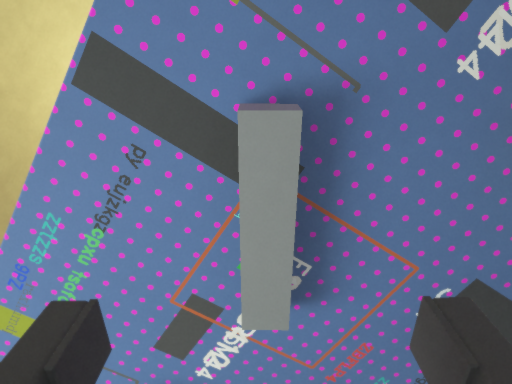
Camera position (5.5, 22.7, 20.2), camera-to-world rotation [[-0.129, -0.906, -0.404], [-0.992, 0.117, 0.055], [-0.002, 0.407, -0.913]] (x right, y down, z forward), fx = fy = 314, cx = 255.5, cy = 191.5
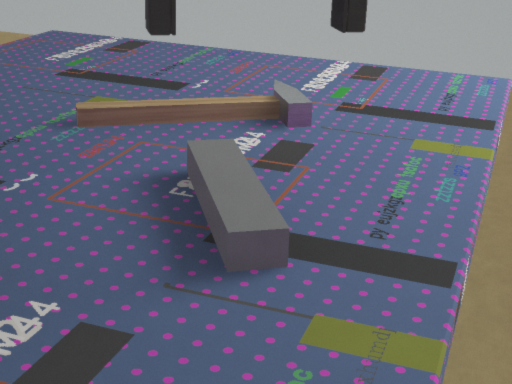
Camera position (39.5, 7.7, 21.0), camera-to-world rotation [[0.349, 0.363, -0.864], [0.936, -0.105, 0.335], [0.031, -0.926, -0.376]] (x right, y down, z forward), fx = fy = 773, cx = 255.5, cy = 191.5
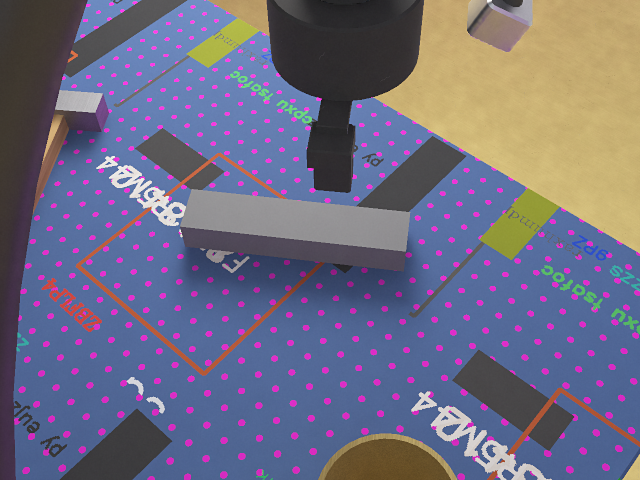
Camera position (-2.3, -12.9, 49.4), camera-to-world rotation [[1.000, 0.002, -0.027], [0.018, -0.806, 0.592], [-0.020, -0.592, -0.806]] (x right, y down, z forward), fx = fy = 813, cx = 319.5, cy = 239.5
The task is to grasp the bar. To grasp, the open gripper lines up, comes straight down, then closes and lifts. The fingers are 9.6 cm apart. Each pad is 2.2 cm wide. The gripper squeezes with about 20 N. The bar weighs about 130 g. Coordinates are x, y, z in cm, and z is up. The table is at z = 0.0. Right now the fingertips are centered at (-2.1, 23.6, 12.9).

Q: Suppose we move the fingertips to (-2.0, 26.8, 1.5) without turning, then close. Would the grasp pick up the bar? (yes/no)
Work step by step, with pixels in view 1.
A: Open fingertips: (134, 187) and (283, 186)
Their height above the table: 1.5 cm
Way in: a finger hits the bar at (298, 177).
Answer: no
